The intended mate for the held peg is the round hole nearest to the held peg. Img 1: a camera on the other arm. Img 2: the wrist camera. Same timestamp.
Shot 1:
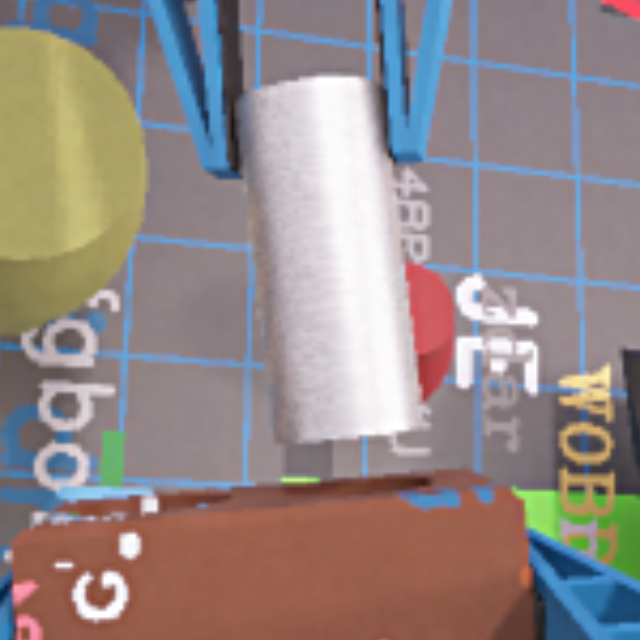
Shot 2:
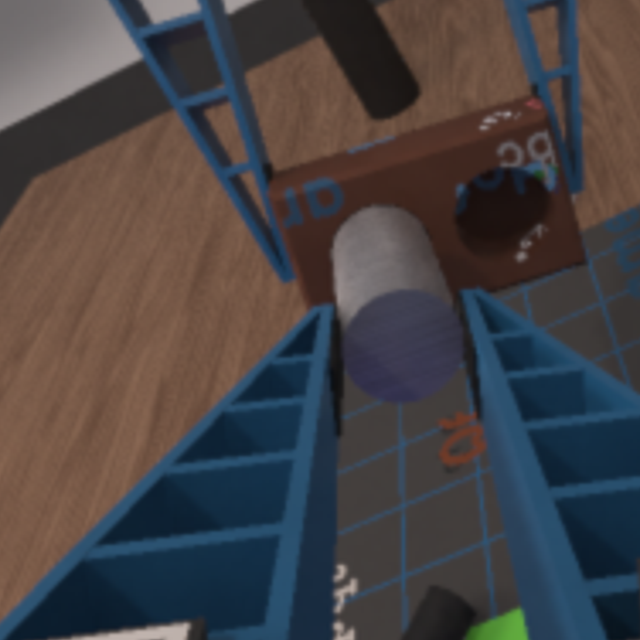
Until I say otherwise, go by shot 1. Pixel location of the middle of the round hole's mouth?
(355, 487)
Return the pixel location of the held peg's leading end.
(349, 435)
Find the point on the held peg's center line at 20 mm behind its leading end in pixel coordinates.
(330, 280)
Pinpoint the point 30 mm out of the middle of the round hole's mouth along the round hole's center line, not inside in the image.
(337, 256)
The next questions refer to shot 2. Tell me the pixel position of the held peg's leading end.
(381, 251)
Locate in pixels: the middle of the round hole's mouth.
(382, 253)
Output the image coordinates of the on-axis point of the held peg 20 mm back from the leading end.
(390, 290)
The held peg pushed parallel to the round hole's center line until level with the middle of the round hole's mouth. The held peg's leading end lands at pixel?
(380, 241)
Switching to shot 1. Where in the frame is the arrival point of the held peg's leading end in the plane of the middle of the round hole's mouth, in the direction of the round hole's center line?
(353, 489)
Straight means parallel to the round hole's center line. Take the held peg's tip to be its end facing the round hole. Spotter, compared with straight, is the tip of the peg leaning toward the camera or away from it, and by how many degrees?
Toward the camera, 2°
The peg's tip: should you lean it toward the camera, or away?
away
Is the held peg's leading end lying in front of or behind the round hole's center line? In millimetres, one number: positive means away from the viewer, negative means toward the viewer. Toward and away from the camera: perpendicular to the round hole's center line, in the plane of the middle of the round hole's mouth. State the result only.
-2.5
